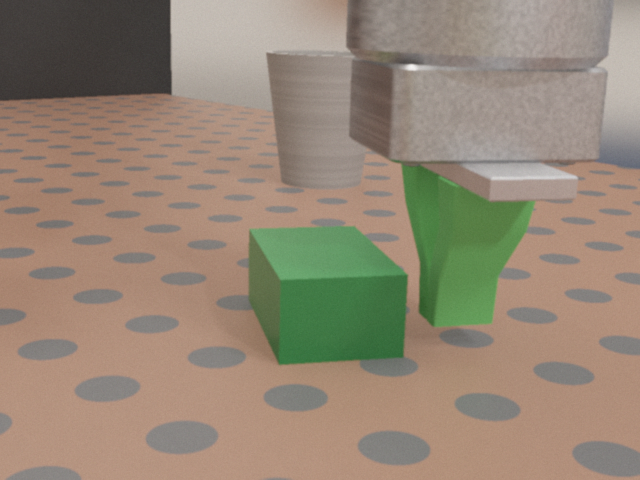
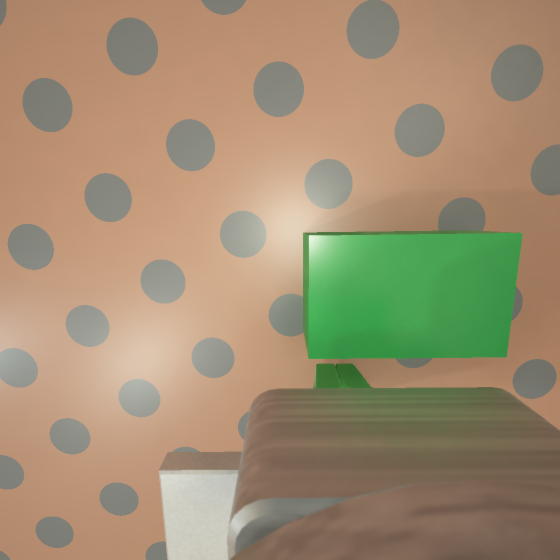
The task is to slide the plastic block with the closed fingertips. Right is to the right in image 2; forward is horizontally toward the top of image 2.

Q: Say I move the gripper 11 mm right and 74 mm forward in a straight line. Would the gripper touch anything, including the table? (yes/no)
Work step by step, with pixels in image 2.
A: Path of the gripper's tip: (334, 387) to (375, 174)
Height above the table: 7 mm to 7 mm
After 10 mm, a finger hits the plastic block at (359, 357).
Answer: yes
